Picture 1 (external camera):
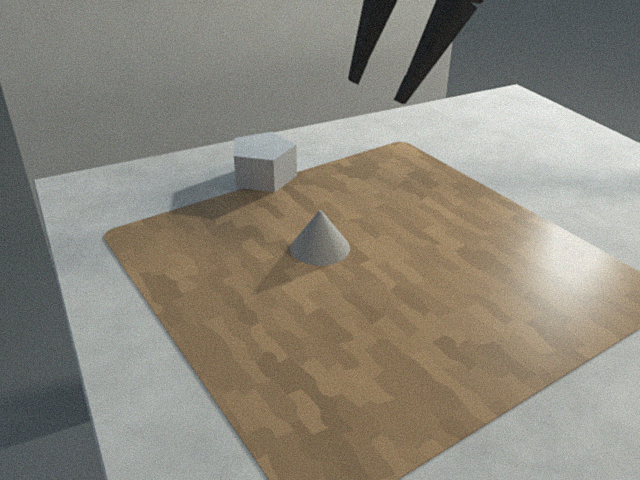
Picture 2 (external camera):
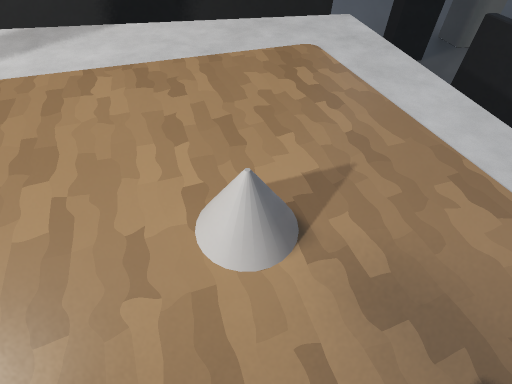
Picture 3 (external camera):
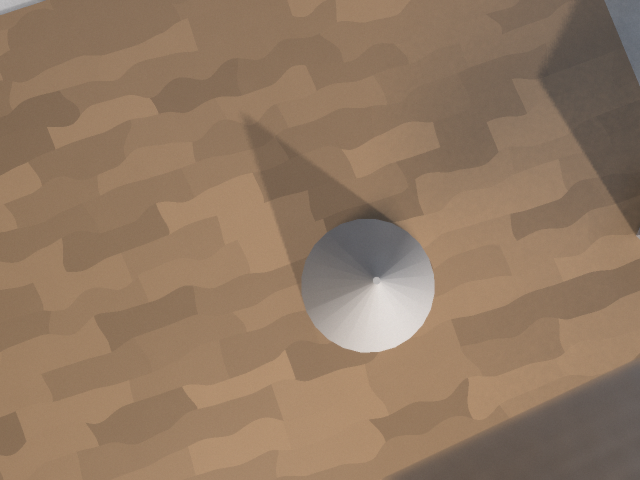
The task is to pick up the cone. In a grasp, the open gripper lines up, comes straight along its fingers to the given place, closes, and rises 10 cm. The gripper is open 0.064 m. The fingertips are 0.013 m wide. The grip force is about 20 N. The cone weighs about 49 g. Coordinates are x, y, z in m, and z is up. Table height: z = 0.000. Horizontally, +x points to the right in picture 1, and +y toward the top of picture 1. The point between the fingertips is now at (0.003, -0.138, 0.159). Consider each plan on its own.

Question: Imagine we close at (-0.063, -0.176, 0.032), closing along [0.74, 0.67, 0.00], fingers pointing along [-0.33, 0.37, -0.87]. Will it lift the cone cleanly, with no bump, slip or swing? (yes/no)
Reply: no

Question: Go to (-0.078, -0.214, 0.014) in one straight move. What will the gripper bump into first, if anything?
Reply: Nothing

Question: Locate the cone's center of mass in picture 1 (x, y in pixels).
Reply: (320, 238)
